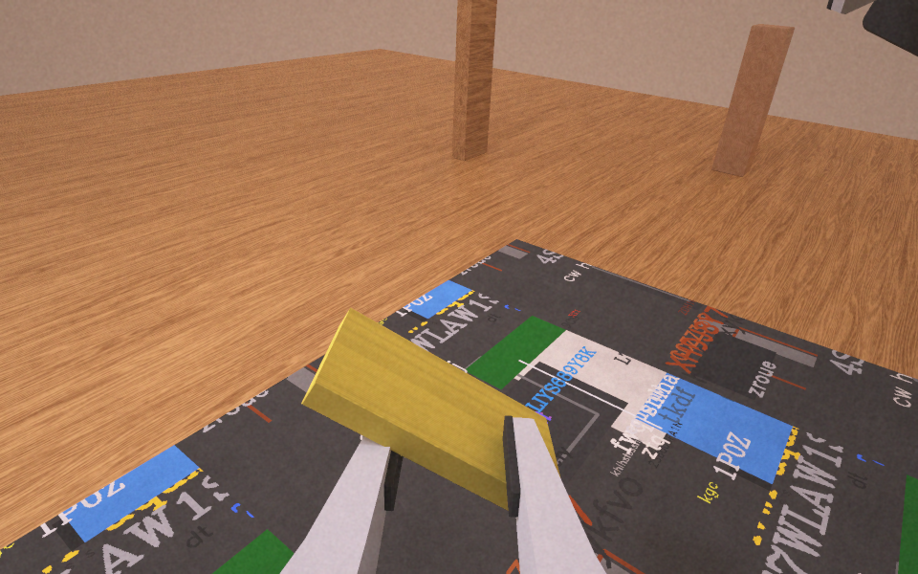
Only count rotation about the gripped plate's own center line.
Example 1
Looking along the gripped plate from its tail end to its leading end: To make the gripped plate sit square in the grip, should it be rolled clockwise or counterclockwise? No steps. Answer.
Counterclockwise
